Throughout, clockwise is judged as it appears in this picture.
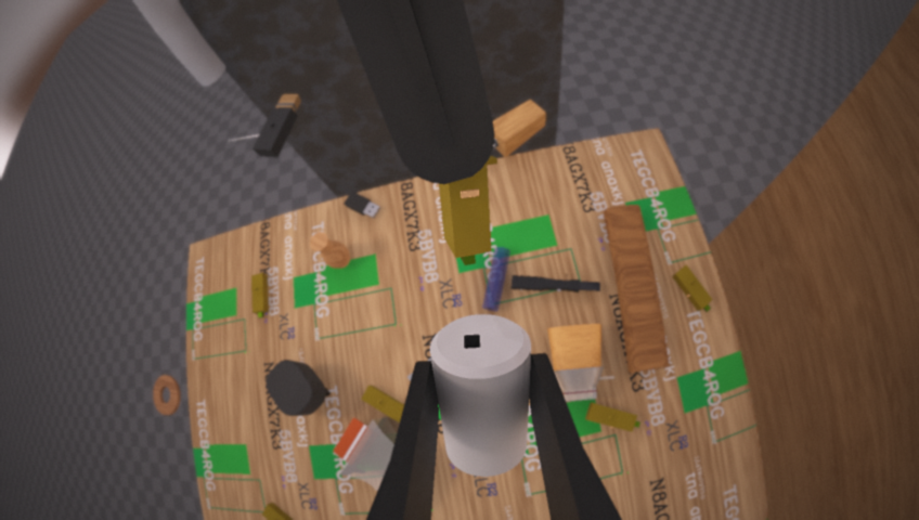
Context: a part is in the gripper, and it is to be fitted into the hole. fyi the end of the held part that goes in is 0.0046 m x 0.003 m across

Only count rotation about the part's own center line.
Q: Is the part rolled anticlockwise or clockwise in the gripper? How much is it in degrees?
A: anticlockwise, 14.3°
